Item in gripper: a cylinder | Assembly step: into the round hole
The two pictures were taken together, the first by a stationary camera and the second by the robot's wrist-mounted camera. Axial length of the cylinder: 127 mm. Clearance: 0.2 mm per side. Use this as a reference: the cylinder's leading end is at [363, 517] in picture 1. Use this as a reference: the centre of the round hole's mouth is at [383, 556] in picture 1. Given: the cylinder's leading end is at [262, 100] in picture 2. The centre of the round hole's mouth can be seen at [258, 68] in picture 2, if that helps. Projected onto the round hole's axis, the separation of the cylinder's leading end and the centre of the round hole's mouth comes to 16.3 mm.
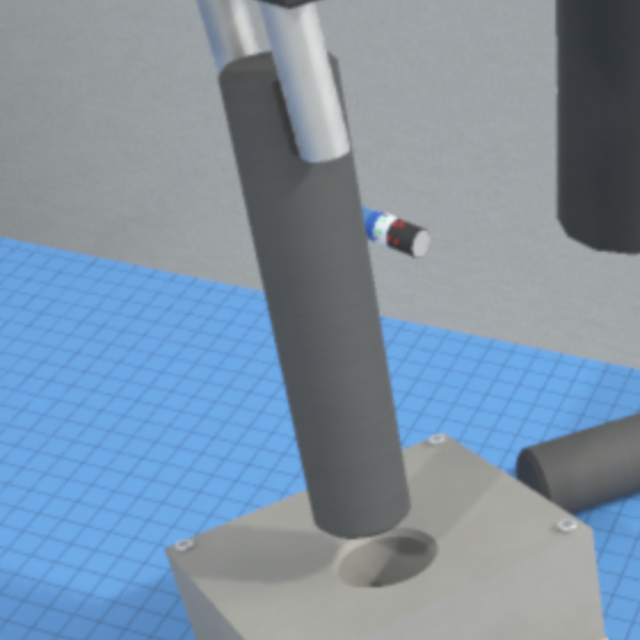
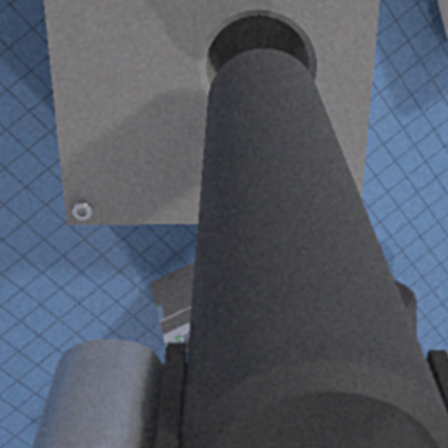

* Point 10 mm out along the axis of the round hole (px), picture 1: [377, 529]
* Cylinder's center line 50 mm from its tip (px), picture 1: [333, 360]
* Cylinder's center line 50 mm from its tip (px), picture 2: [274, 177]
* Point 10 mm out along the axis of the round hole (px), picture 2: [259, 79]
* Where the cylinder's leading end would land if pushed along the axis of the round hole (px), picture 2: [260, 80]
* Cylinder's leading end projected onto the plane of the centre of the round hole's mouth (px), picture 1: [374, 562]
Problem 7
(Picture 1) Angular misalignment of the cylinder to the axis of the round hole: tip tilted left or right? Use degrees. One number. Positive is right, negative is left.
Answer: -2
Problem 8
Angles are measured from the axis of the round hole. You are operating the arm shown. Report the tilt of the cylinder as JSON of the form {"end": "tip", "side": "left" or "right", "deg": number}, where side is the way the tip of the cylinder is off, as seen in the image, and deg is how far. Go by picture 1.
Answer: {"end": "tip", "side": "left", "deg": 2}
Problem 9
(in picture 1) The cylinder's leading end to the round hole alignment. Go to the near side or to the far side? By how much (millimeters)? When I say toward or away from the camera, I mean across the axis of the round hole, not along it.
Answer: Far side, 2 mm
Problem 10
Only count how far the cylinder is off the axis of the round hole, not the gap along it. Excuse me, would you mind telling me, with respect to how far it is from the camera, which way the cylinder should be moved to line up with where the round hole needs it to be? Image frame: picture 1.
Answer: Farther from the camera
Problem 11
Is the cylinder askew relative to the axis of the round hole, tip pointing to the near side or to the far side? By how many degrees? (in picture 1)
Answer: Near side, 1 degree
